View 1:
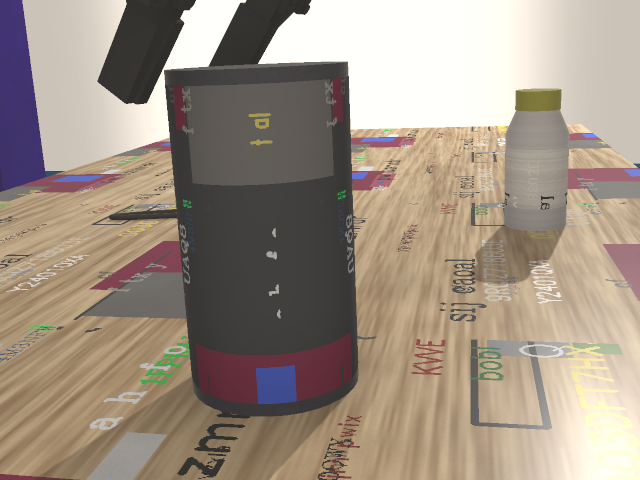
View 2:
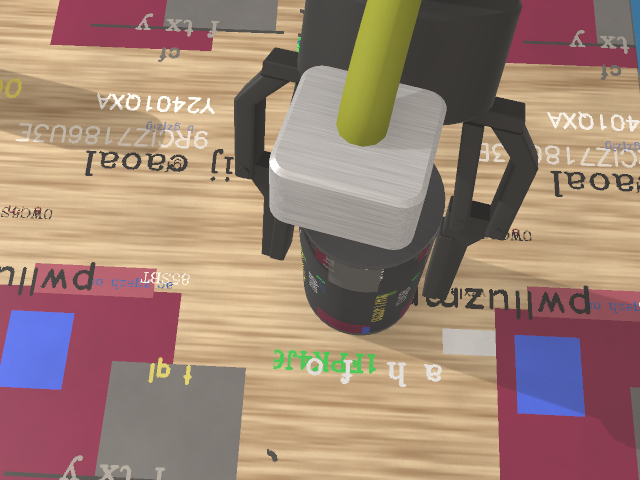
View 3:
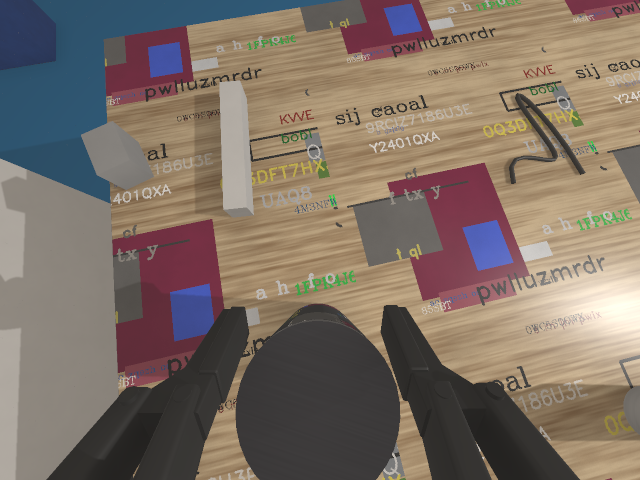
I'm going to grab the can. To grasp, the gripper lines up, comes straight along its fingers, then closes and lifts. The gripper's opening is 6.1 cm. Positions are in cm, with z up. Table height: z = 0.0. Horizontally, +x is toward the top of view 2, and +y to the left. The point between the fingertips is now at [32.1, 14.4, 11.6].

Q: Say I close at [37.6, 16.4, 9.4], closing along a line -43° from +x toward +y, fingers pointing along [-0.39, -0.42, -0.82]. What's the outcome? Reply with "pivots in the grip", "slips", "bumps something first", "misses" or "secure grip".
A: slips
